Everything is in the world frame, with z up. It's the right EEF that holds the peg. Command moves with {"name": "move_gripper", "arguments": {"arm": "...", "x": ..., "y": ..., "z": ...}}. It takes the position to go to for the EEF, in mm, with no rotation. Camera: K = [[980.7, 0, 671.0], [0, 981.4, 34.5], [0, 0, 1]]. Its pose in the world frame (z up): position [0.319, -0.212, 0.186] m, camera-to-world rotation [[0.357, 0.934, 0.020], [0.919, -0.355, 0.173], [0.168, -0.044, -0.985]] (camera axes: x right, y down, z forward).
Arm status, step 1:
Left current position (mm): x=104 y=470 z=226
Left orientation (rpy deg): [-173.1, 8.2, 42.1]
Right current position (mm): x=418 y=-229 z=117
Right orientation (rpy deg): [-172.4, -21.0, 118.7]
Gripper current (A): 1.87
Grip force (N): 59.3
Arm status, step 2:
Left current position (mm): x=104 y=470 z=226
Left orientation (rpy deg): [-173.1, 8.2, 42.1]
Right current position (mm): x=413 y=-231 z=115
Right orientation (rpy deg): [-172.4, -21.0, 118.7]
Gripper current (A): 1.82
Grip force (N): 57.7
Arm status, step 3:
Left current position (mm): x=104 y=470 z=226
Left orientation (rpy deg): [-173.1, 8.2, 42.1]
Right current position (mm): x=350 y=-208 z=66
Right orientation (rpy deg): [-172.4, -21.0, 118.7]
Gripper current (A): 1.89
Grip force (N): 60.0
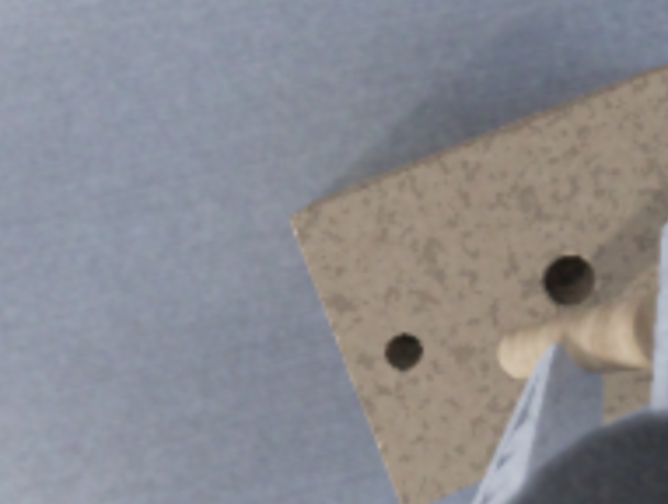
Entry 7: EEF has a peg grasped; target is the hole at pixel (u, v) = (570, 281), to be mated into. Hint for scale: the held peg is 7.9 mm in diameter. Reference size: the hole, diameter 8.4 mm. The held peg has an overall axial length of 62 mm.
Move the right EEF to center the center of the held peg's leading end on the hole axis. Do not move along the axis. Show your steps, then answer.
Now at x=350 y=-208 z=66
Move by x=-7 y=11 z=0
x: 350 - 7 = 343
y: -208 + 11 = -197
z: 66 + 0 = 66
Answer: {"name": "move_gripper", "arguments": {"arm": "right", "x": 343, "y": -197, "z": 66}}
